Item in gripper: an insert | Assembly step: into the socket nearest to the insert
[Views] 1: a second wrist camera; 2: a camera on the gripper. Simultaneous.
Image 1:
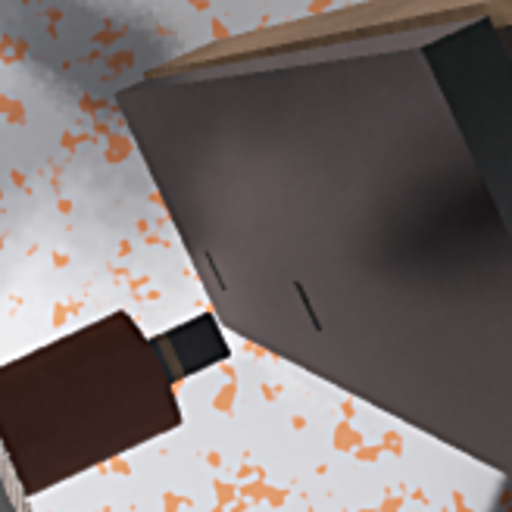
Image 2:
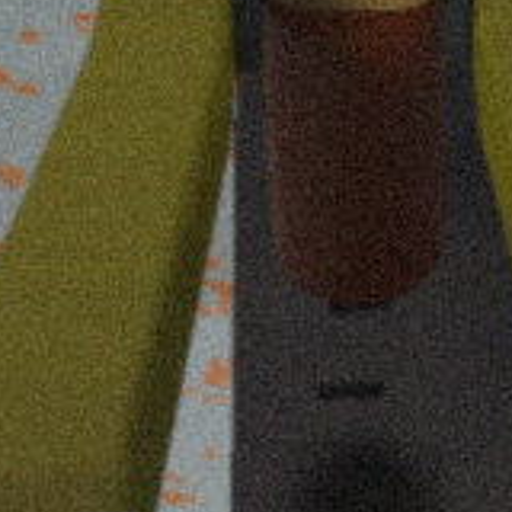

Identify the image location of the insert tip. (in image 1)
(220, 332)

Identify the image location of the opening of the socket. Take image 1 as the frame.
(308, 305)

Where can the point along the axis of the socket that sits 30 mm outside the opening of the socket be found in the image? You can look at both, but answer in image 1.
(77, 413)

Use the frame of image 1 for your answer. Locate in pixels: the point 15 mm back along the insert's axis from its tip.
(106, 386)

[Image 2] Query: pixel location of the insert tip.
(359, 307)

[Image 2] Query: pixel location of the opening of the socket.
(351, 390)

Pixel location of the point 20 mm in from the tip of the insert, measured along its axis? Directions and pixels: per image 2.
(356, 159)

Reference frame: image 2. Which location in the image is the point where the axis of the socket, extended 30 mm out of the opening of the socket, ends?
(344, 171)

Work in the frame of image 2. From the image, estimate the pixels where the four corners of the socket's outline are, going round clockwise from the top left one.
(317, 383), (384, 380), (385, 397), (317, 400)

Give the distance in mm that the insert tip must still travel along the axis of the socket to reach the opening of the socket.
10 mm

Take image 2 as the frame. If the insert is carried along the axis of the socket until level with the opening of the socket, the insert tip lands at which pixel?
(361, 377)

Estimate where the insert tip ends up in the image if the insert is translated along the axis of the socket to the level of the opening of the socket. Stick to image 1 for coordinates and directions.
(299, 296)

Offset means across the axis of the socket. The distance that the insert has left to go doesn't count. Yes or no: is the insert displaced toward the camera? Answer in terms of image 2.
No

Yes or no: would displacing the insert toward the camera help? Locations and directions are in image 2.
Yes

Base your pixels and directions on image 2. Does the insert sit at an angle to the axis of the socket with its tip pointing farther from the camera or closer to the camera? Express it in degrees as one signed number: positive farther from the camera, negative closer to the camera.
+1

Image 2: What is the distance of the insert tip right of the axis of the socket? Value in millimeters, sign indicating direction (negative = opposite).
+1

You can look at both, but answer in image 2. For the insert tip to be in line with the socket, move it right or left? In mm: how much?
1 mm left
